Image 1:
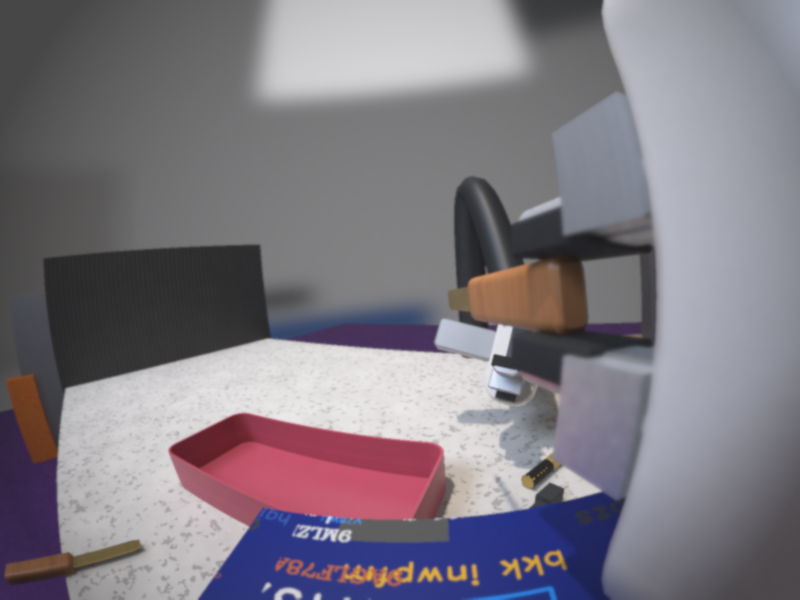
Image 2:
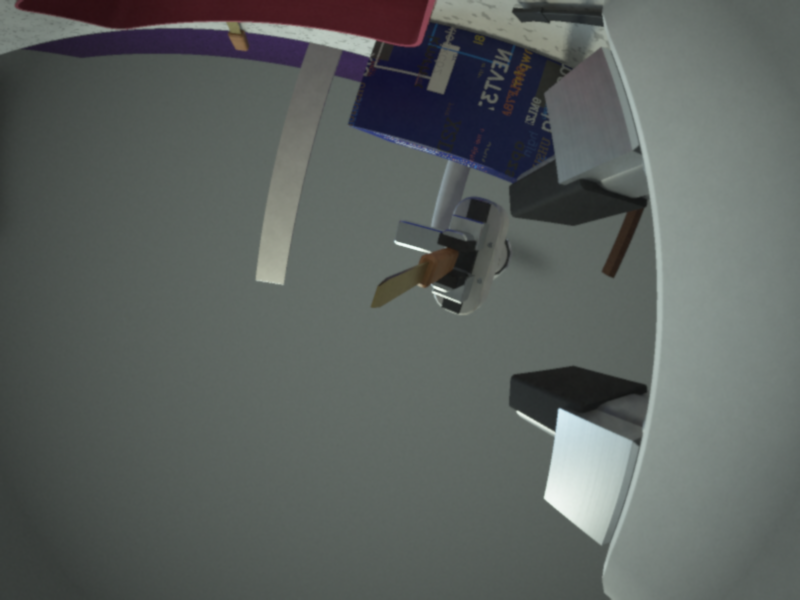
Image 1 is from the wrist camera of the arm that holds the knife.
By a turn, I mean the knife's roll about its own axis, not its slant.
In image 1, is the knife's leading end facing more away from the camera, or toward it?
Away
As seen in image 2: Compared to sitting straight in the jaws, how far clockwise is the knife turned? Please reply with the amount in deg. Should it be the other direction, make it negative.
+6
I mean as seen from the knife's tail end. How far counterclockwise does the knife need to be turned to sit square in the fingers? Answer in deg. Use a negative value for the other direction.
-6
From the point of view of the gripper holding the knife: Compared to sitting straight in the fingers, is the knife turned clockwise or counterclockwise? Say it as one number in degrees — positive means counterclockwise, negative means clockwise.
+6
